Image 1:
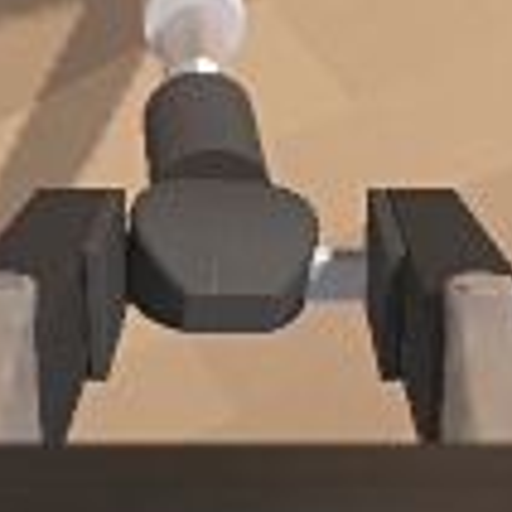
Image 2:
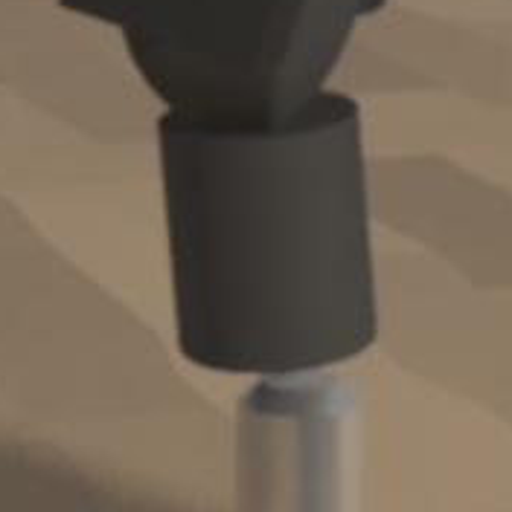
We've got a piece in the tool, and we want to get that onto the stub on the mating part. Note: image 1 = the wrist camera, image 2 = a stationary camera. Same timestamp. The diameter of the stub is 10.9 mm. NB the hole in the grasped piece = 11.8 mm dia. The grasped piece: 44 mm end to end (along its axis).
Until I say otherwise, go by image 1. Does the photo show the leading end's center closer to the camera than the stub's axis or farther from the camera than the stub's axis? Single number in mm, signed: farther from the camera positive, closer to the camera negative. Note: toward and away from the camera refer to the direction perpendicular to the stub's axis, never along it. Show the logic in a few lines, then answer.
Image 1: leading end at [197, 117], stub at [197, 96]
Image 2: leading end at [278, 341], stub at [298, 378]
Let g be the gap along the axis, d the offset away from image 1's camera, and s the offset to the right in image 1
s ≈ 0.0 mm
In image 1 it looks 3.2 mm out along the axis: 0.49 g + 0.87 d = 3.2
In image 2 it looks 3.1 mm out along the axis: 0.96 g + 0.05 d - 0.27 s = 3.1
Solving: g = 3.1 mm, d = 1.9 mm
Answer: 1.9

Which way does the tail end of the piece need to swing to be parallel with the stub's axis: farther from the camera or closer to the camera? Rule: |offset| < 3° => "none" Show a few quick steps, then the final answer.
Leading end at [197, 117]
30 mm back along its center line: [218, 241]
If it were straight, that would be at [203, 229]
The difference has a component of 13.6 px farther from the camera
At about 5.98 px/mm, that's 13.6 / 5.98 = 2.3 mm
Its tail end leans asin(2.3 / 30) = 4° that way, so its leading end points closer to the camera
Answer: Closer

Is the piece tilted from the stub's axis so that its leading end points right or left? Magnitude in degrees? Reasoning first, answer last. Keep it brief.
Leading end at [197, 117]
30 mm back along its center line: [218, 241]
If it were straight, that would be at [203, 229]
The difference has a component of 15.2 px right
At about 7.39 px/mm, that's 15.2 / 7.39 = 2.1 mm
Its tail end leans asin(2.1 / 30) = 4° that way, so its leading end points left
Answer: Left, 4°
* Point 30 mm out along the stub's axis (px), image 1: [202, 204]
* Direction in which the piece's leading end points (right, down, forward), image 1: [-0.14, -0.63, 0.77]
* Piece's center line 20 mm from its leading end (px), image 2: [258, 121]
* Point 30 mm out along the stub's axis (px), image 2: [299, 41]
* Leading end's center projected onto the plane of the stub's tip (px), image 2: [277, 376]
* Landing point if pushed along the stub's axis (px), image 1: [197, 107]
